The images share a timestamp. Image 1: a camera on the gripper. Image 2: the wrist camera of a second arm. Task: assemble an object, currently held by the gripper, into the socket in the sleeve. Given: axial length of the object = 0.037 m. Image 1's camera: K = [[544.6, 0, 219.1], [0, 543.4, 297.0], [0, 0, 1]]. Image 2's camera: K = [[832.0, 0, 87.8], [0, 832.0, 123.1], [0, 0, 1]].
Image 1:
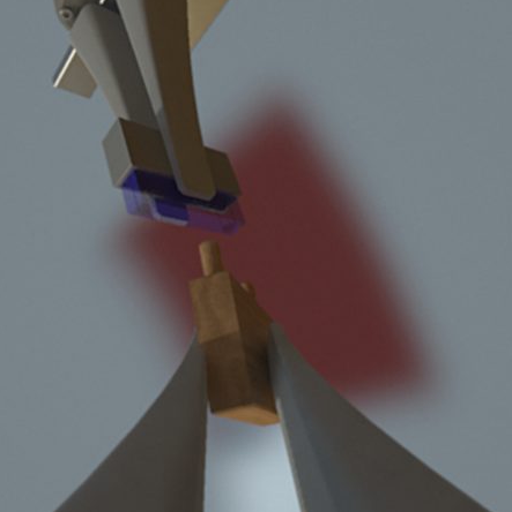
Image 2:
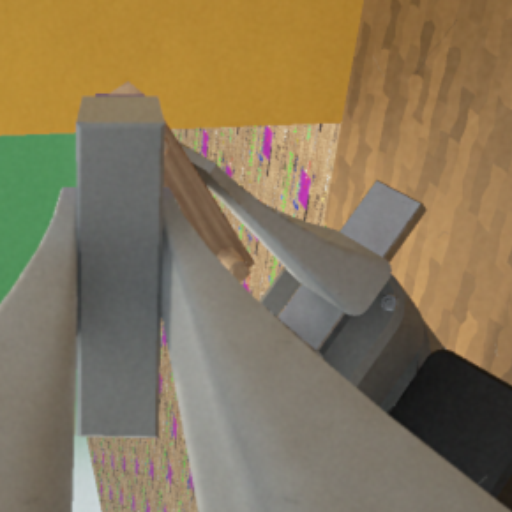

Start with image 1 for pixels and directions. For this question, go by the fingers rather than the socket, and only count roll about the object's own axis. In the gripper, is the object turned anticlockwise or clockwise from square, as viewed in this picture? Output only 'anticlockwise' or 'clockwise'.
anticlockwise

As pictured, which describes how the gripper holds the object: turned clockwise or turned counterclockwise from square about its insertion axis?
It's held turned counterclockwise from square.

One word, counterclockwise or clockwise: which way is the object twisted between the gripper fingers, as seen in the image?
counterclockwise

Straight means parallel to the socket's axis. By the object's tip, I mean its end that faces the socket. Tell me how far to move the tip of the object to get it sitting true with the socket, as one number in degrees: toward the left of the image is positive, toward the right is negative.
7°

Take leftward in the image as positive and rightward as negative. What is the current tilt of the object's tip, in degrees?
-7°

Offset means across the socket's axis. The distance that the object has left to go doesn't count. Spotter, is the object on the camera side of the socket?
Yes

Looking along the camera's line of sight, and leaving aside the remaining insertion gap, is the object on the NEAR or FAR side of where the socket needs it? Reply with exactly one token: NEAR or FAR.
NEAR

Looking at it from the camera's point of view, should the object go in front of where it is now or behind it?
behind

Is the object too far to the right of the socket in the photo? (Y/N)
Y

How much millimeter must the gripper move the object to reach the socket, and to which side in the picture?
6 mm to the left

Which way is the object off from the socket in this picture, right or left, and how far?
Right, 6 mm

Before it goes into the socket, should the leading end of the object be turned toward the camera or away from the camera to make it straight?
away

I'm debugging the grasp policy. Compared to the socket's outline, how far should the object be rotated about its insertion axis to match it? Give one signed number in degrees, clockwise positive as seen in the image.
-33°
